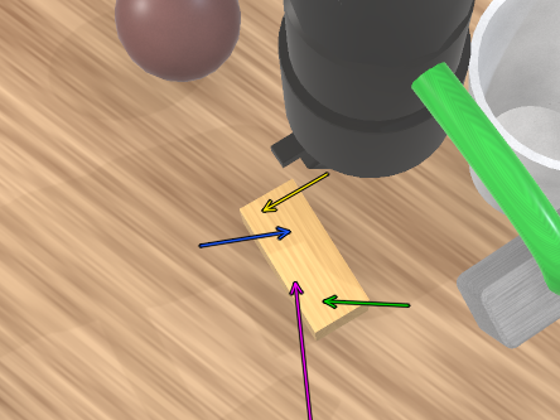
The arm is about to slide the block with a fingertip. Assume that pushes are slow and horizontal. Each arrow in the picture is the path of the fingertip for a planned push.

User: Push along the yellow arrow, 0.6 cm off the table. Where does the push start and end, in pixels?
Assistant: From (327, 174) to (264, 210)

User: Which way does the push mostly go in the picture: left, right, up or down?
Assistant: left

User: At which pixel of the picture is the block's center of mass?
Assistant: (304, 260)

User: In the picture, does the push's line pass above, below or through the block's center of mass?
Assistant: Above it

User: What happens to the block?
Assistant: It slides, and turns counterclockwise by about 40° (seen from above).
